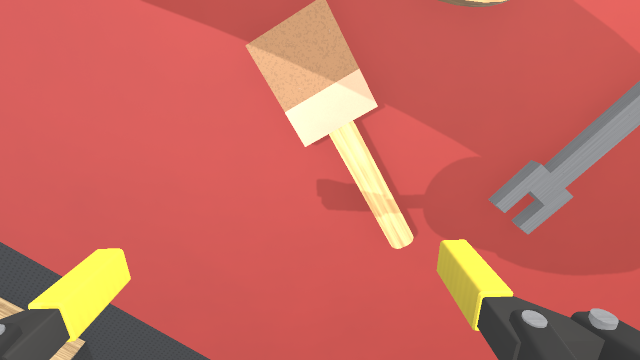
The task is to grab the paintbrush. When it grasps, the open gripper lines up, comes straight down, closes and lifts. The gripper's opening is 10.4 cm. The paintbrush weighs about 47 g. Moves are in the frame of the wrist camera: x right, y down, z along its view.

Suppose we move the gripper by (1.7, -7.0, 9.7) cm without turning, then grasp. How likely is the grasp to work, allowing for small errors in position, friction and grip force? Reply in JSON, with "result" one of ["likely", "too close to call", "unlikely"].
{"result": "likely"}

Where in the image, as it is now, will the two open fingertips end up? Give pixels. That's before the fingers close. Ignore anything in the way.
(249, 116) and (406, 112)

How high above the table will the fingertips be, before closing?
0.7 cm

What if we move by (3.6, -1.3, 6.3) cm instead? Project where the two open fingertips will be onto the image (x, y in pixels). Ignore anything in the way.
(267, 207) and (457, 202)

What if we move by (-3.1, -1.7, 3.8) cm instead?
(114, 204) and (339, 198)

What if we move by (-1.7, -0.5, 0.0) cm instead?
(78, 250) and (388, 242)

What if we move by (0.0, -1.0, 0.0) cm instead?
(127, 235) and (437, 227)
